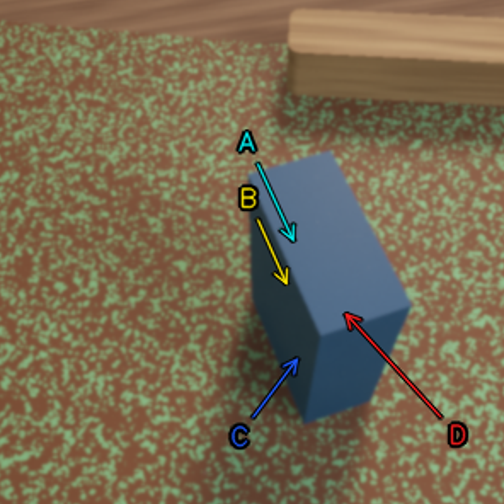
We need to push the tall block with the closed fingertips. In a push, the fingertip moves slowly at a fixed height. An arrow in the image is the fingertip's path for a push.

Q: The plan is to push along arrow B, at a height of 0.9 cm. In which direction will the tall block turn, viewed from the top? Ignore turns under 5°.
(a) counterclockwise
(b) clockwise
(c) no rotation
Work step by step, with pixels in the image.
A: The push goes from [257, 219] to [286, 283].
In the image, it goes mostly down.
The center of mass is at [316, 300]. Projected to the push's height, it's at [310, 335].
The push's line passes through the center of mass.
Pushing down, through the center of mass, slides it with almost no turn.
Answer: c
